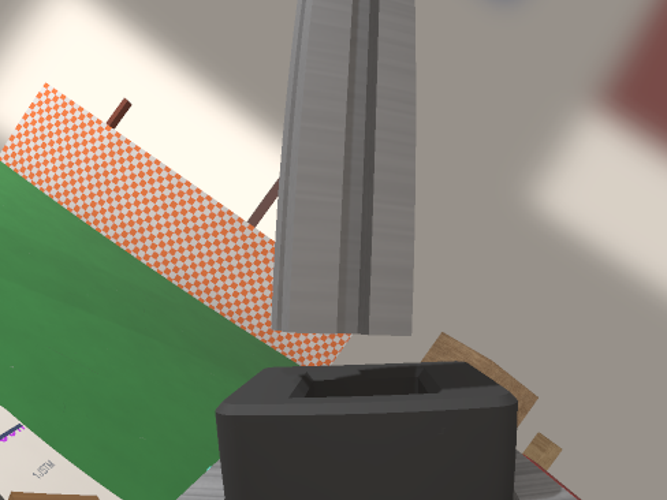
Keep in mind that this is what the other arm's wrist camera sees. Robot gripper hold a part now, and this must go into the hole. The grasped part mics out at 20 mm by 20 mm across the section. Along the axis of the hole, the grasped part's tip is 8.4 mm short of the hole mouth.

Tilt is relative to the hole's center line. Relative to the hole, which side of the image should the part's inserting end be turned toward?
Right
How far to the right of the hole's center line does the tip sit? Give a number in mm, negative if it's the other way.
-5.0
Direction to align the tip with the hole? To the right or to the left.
Right
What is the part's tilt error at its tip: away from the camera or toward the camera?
The tip is off by 4° toward the camera.
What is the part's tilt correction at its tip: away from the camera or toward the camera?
The tip needs 4° away from the camera.
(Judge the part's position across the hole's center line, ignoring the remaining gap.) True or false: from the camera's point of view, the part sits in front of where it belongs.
False
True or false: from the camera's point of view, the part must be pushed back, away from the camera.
False
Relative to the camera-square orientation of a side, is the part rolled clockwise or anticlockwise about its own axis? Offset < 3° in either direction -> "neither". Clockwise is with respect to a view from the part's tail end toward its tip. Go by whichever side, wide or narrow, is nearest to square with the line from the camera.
Anticlockwise
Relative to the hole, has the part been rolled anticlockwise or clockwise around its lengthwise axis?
Anticlockwise
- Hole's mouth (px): (365, 381)
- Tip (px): (335, 332)
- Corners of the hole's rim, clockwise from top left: (313, 372), (417, 369), (433, 391), (299, 395)
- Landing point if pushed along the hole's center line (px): (337, 380)
